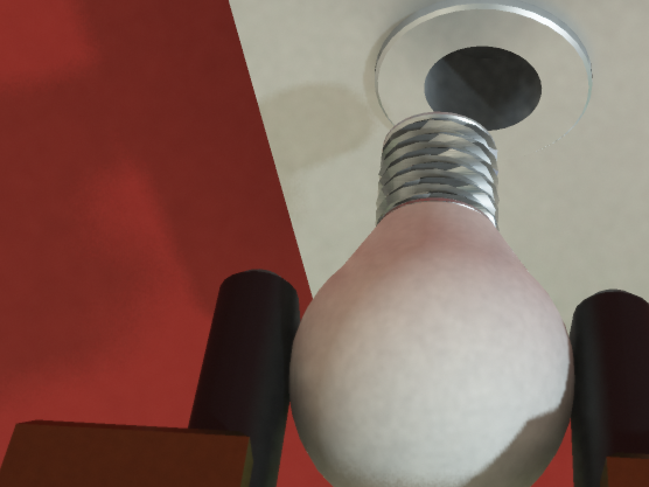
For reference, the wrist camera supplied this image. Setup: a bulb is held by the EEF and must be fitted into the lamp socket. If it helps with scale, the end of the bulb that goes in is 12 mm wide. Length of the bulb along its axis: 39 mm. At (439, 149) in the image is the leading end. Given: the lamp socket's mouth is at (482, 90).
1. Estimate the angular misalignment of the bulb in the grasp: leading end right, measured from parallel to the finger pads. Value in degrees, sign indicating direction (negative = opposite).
-1
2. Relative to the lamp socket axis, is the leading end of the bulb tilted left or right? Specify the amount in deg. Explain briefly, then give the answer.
Leading end at (439, 149)
30 mm back along its center line: (430, 412)
If it were straight, that would be at (423, 412)
The difference has a component of 7.6 px right
At about 11.98 px/mm, that's 7.6 / 11.98 = 0.6 mm
Its back end leans asin(0.6 / 30) = 1° that way, so its leading end points left
Final answer: Left, 1 degree
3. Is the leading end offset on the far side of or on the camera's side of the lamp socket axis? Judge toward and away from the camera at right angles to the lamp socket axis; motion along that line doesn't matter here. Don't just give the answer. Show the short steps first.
Leading end at (439, 149), lamp socket at (482, 90)
Gap along the axis ≈ 10.2 mm
Pushed straight in, it lands at (443, 79)
Its miss has a component of 8.6 px towards the camera
Scale that way ≈ 6.7 px/mm
Offset = 8.6 / 6.7 = 1.3 mm
Final answer: Camera's side
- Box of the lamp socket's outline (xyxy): [424, 46, 541, 130]
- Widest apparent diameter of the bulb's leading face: 113 px
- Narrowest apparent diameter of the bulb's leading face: 77 px
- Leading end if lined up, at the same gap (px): (480, 159)
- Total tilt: 1 degree
